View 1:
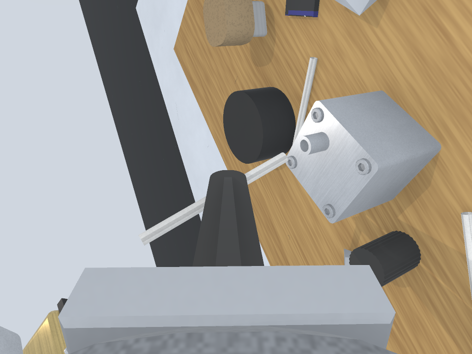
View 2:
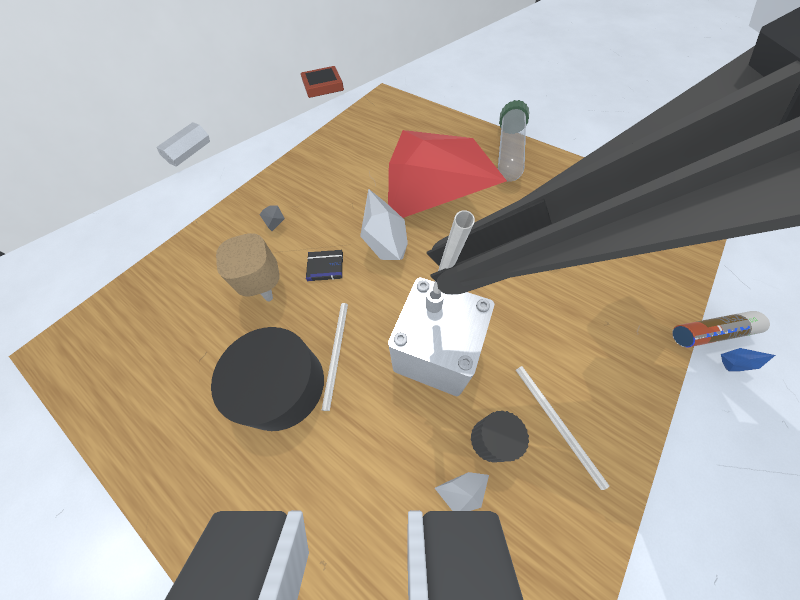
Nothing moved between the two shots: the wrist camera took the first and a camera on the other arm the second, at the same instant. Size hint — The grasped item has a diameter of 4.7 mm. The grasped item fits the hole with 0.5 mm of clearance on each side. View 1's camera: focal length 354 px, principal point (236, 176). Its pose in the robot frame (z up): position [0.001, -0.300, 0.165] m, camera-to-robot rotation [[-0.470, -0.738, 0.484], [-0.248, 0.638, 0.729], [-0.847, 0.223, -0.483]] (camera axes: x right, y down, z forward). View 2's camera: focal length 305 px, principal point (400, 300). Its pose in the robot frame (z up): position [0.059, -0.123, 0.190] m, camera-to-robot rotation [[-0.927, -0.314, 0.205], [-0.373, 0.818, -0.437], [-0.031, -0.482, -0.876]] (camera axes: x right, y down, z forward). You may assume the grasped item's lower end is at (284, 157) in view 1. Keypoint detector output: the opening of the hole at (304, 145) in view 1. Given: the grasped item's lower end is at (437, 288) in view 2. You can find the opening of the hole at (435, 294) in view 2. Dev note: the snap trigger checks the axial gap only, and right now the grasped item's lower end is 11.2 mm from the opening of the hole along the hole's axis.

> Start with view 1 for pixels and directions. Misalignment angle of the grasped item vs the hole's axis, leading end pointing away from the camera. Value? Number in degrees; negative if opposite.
-10
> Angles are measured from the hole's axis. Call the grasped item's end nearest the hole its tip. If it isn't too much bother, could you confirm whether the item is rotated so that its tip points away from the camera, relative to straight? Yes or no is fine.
No
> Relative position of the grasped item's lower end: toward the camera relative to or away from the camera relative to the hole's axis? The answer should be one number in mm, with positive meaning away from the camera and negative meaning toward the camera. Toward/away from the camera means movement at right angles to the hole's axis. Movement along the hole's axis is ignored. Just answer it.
1.6
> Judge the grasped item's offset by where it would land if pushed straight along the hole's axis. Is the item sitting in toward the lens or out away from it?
out
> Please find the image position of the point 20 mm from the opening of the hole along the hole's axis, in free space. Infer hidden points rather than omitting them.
(269, 154)
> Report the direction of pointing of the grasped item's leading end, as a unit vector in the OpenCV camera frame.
[0.83, -0.47, 0.31]
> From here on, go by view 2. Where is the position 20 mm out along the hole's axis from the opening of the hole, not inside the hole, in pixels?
(438, 272)
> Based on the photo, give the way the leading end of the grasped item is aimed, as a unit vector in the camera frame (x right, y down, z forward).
[0.03, 0.19, 0.98]
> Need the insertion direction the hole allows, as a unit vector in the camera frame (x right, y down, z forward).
[0.03, 0.48, 0.88]
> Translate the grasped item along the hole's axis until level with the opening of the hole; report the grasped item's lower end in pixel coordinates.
(436, 300)
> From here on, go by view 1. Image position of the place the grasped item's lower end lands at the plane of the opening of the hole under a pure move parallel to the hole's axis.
(303, 152)
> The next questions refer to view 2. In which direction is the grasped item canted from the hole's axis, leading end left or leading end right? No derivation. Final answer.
Left
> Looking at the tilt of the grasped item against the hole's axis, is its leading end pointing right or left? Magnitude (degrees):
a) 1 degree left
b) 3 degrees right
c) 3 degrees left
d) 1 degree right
c
